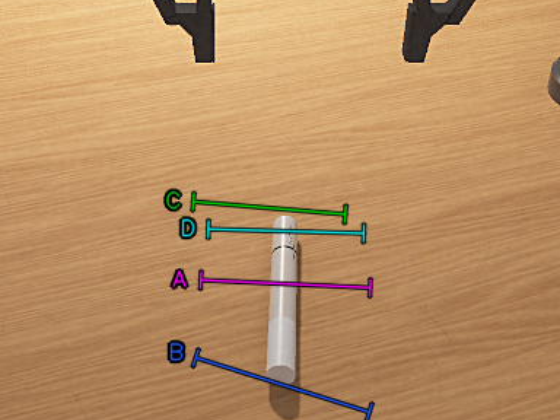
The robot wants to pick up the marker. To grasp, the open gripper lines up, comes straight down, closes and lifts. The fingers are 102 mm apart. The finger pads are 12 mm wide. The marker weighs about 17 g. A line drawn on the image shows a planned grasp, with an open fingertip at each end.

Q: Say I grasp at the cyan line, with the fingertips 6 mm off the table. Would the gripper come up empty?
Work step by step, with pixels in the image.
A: Open fingertips: [208, 229] and [363, 233]
Way in: clear.
The fingers overlap it by 10 mm from their tips.
Width at the pads: 15 mm
Once gripped, the pads press on it head-on.
Weight: about 17 g
Center of mass: [283, 294], 67 mm horizontally from the middle of where it's gripped
The pads can hold that.
Answer: No.
